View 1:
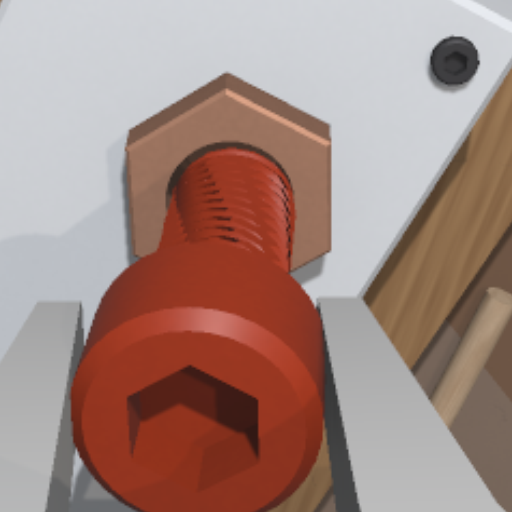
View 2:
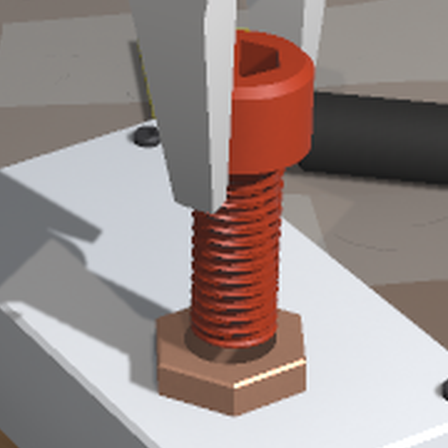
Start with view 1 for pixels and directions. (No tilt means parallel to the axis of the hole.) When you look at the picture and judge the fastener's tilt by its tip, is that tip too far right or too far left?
The tip is too far right.
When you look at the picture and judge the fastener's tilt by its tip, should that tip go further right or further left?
The tip should go further left.
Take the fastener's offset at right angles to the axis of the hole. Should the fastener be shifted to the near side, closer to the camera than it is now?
No
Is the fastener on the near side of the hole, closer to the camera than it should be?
Yes
